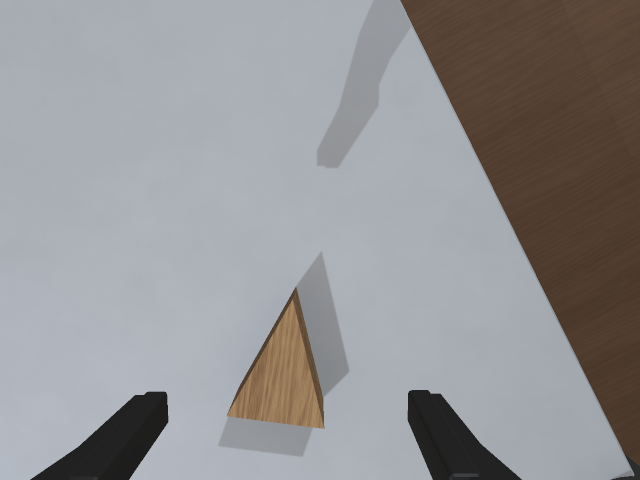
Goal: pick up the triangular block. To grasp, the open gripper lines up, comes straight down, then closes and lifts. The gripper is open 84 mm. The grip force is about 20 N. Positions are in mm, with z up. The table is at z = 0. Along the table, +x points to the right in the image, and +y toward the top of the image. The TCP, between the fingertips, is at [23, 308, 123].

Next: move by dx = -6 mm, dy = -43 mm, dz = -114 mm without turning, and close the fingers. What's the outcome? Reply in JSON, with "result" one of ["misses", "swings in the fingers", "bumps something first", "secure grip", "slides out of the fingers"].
{"result": "secure grip"}

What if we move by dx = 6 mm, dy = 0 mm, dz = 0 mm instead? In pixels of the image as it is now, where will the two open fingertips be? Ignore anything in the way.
[184, 407] and [423, 405]

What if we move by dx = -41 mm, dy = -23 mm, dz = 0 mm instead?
[54, 469] and [290, 467]

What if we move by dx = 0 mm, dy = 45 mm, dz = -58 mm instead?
[214, 254] and [379, 254]
